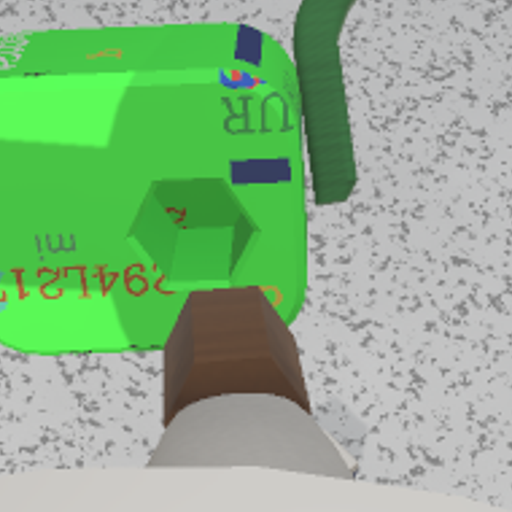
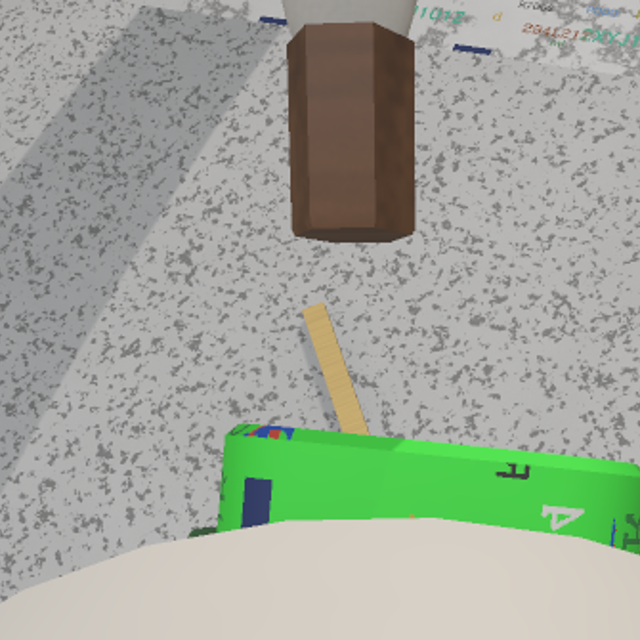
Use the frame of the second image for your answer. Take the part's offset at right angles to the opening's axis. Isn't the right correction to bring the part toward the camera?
Yes
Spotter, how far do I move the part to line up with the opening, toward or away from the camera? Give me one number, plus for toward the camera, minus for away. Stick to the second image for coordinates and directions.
+3 mm
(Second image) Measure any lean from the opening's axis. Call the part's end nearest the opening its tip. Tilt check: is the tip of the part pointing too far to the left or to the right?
right
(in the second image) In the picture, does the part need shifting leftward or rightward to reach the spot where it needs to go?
It needs shifting rightward.
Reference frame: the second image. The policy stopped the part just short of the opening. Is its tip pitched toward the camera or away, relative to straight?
Its tip is pitched away from the camera.
